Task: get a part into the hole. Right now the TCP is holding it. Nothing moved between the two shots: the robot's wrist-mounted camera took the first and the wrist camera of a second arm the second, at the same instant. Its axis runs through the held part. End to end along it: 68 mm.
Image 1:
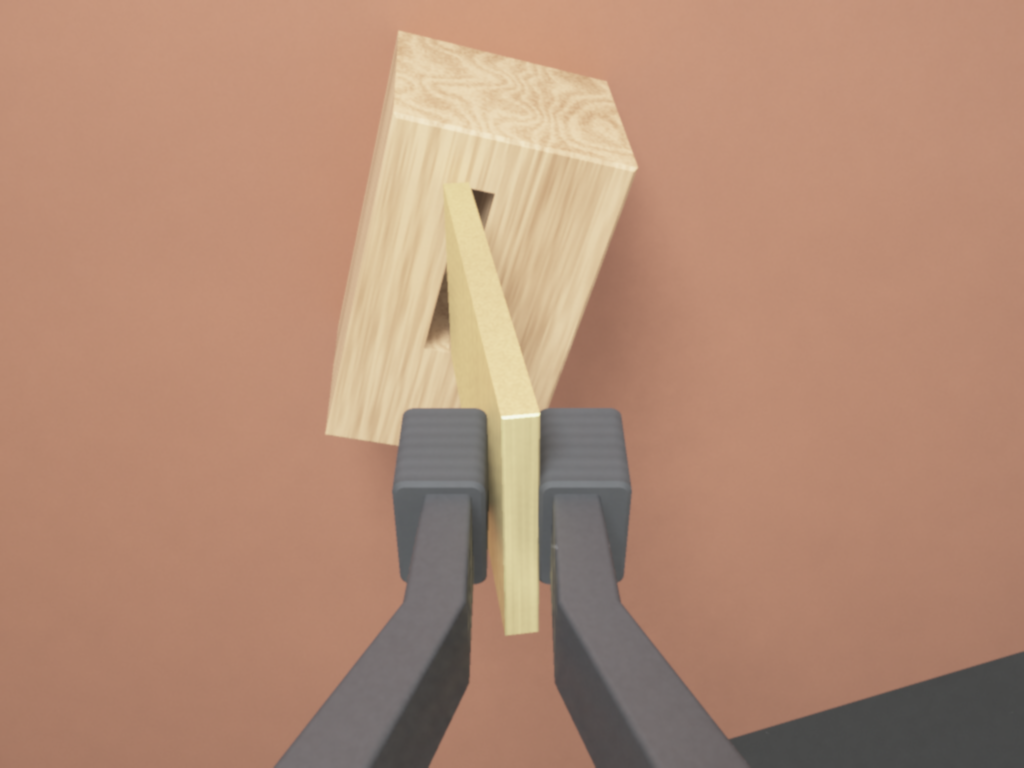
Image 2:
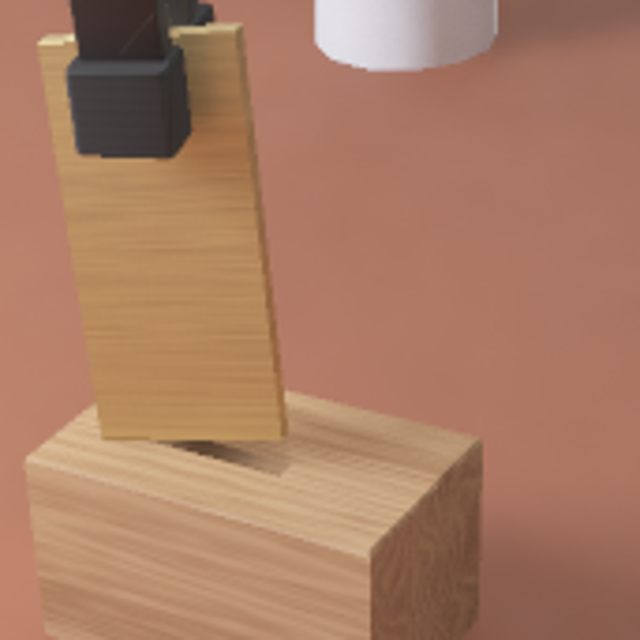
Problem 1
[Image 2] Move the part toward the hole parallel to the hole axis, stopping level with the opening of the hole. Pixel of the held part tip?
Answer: (194, 445)
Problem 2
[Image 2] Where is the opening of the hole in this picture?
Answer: (202, 447)
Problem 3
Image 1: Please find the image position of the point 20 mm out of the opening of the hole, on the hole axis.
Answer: (460, 342)
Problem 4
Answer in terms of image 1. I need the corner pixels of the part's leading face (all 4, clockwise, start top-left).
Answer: (442, 183), (468, 181), (474, 354), (451, 356)
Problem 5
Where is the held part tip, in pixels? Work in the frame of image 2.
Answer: (194, 435)
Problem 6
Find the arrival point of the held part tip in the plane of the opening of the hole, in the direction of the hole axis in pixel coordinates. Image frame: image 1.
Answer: (459, 267)
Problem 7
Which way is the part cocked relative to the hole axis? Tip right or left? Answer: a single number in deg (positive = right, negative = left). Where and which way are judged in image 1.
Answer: -5
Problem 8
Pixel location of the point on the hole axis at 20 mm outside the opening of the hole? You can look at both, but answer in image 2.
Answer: (195, 342)
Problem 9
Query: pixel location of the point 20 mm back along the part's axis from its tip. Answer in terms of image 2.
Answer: (178, 326)
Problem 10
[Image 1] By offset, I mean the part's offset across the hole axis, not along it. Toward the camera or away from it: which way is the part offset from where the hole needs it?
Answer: Toward
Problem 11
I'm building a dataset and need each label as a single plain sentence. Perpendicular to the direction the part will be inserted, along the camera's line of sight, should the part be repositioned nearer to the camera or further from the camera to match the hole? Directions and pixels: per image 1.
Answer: It should be repositioned further from the camera.
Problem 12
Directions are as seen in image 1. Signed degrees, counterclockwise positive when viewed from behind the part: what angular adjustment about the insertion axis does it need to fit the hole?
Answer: -15
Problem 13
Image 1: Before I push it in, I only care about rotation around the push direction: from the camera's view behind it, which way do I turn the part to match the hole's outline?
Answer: Clockwise
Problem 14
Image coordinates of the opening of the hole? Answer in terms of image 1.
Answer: (457, 275)
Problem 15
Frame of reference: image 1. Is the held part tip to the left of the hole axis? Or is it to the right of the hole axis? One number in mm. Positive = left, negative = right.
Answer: 0
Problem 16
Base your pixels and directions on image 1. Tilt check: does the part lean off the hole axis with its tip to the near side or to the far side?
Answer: far side
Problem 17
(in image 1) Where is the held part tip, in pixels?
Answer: (459, 273)
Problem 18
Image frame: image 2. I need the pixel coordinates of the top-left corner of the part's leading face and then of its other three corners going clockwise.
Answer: (109, 429), (288, 431), (282, 441), (101, 440)
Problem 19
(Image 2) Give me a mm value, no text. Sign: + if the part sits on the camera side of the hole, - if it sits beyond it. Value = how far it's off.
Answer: -1
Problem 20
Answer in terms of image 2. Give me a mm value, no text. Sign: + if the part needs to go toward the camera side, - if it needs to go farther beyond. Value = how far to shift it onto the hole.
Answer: 1
